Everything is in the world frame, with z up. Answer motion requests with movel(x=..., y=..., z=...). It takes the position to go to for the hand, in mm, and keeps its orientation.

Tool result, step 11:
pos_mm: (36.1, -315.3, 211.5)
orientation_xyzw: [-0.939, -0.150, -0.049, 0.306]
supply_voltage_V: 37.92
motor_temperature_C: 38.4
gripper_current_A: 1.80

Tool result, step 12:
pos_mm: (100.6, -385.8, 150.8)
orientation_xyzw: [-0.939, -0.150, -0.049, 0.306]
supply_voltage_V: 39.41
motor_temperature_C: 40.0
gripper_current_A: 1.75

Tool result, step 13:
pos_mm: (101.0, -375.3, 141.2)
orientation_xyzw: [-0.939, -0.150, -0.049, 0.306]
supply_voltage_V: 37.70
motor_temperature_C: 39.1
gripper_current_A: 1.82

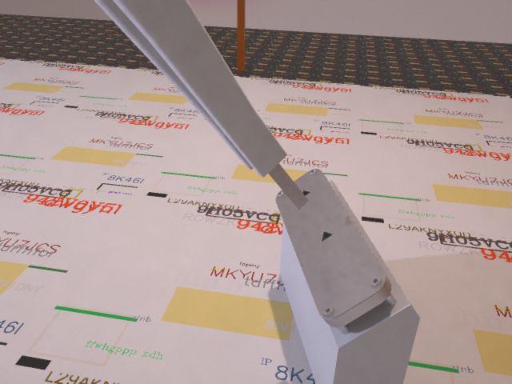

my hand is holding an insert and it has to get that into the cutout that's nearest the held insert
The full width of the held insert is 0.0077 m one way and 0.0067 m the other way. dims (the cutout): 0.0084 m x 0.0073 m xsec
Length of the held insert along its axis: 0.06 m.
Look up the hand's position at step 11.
(36.1, -315.3, 211.5)
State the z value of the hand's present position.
141.2
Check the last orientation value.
[-0.939, -0.150, -0.049, 0.306]
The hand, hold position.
movel(x=101.0, y=-375.3, z=141.2)
